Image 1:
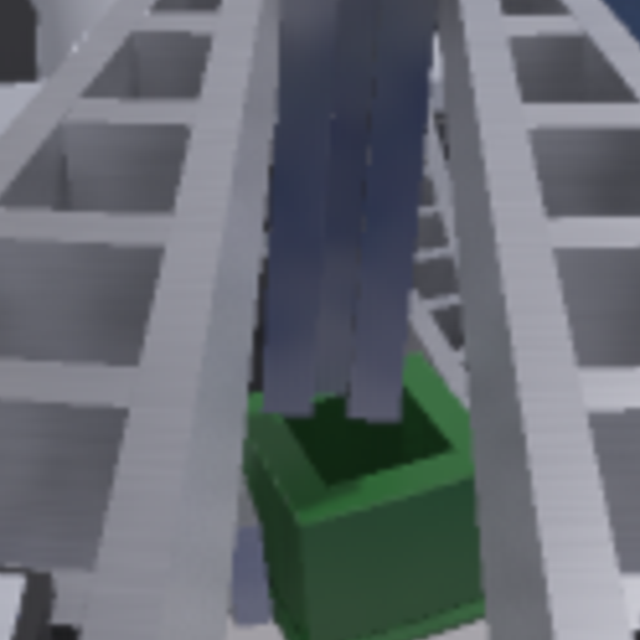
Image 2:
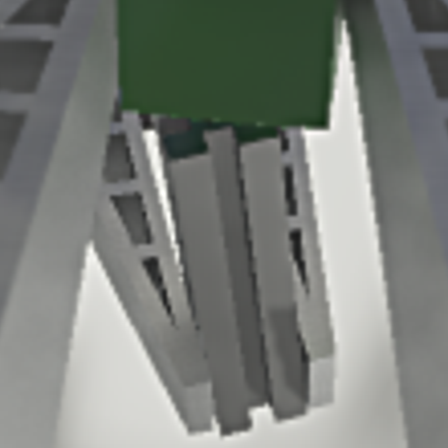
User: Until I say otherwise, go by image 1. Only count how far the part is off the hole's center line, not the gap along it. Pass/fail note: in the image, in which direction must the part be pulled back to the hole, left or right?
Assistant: Right

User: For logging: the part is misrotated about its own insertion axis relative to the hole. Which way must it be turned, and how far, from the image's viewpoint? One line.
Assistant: counterclockwise 22.7 degrees

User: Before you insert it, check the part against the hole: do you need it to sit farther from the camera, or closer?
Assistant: Farther

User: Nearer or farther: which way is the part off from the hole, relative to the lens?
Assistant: Nearer

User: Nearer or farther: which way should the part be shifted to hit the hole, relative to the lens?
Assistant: Farther

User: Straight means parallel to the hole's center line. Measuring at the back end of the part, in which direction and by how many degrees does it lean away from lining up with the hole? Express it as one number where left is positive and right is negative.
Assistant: -5.6°

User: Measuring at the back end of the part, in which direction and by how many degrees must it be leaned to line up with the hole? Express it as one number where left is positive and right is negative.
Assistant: +5.6°

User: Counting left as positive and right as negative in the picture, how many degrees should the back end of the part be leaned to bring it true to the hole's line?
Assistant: 5.6°
